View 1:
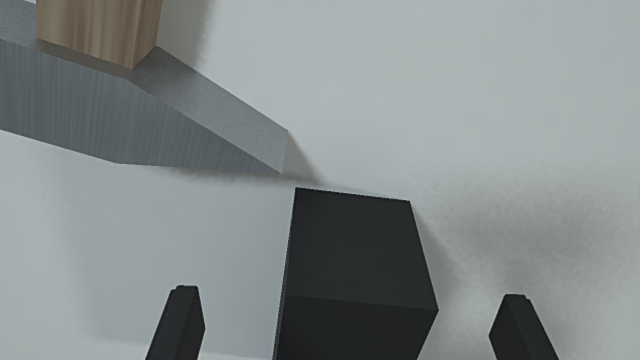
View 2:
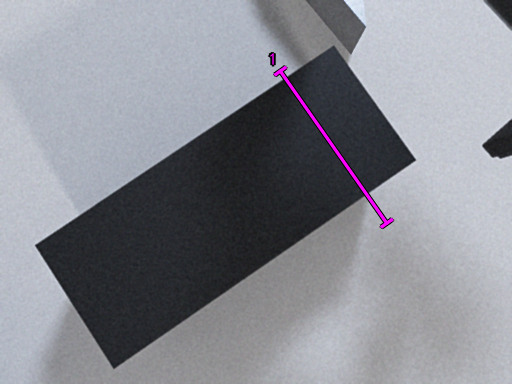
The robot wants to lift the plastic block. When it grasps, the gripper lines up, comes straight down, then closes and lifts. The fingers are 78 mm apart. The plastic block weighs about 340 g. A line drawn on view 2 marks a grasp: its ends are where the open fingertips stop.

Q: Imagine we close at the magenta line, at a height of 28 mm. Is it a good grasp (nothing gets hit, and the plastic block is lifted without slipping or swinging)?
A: Yes.
